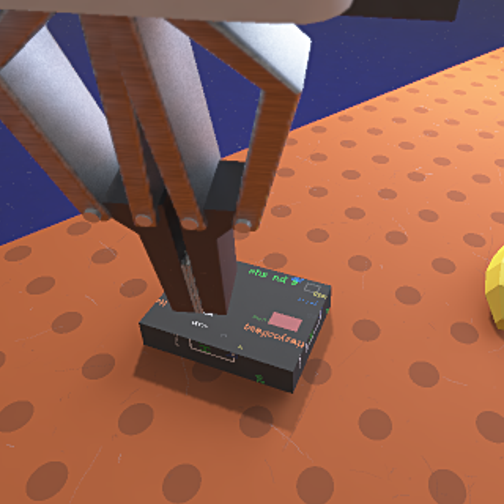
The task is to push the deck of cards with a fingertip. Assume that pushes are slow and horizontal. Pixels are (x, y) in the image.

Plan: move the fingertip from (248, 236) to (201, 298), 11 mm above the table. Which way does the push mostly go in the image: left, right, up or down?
down

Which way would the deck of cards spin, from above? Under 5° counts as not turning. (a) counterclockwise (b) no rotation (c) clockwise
a
